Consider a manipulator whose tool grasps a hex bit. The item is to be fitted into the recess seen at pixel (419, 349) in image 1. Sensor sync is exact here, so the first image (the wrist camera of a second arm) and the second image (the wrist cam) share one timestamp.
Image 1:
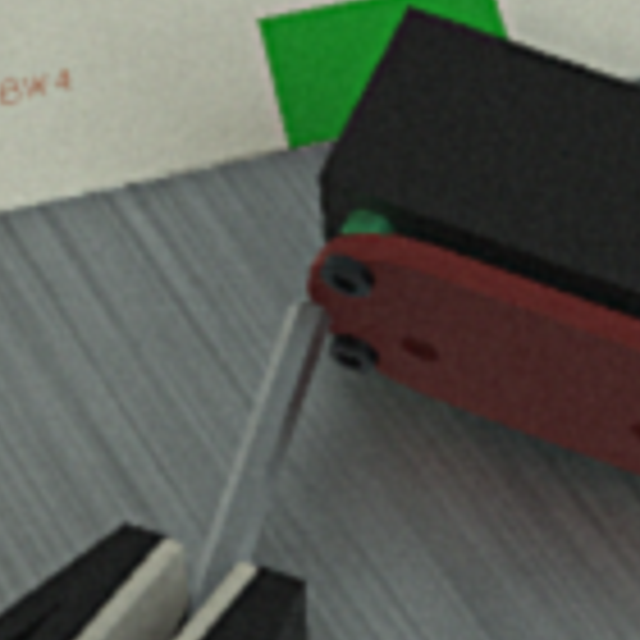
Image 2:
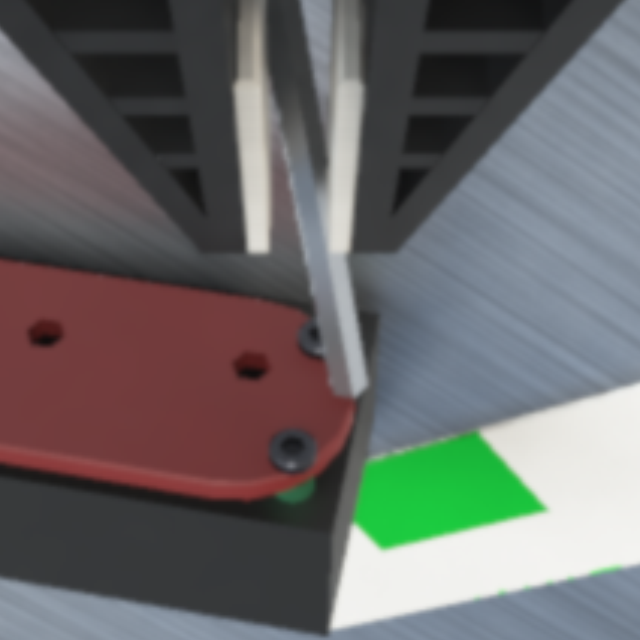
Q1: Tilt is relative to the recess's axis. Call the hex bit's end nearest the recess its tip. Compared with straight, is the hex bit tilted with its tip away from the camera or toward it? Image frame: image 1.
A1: It's tilted with its tip away from the camera.
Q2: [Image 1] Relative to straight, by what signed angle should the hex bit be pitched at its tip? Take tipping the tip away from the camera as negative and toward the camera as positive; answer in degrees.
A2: +5°
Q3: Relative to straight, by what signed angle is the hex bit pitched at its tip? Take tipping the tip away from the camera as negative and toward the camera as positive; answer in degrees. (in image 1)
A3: -5°
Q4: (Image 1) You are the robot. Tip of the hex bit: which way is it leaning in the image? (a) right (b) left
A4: b
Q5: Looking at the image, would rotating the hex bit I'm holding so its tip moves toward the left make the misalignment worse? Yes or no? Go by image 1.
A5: Yes
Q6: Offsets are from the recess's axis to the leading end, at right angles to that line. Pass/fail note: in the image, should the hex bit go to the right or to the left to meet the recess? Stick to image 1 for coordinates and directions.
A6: To the right
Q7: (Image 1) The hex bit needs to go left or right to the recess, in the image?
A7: Right
